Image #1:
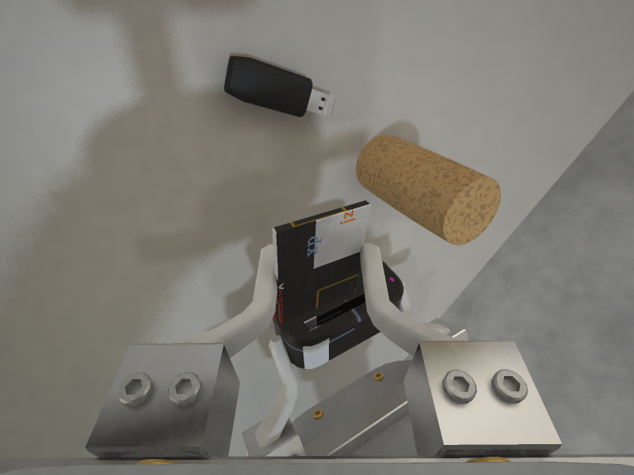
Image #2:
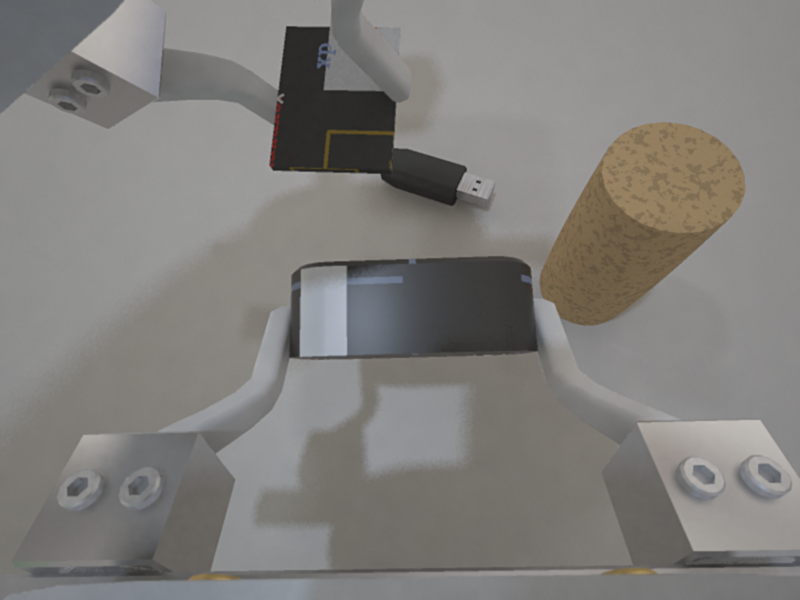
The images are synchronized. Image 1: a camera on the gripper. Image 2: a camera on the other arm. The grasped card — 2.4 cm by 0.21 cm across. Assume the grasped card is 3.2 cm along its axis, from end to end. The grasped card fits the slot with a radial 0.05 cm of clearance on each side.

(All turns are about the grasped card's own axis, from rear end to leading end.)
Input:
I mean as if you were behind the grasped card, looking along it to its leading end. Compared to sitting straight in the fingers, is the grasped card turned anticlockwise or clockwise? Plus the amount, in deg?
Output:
28.7 deg anticlockwise

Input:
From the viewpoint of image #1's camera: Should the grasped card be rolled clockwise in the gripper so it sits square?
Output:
Yes
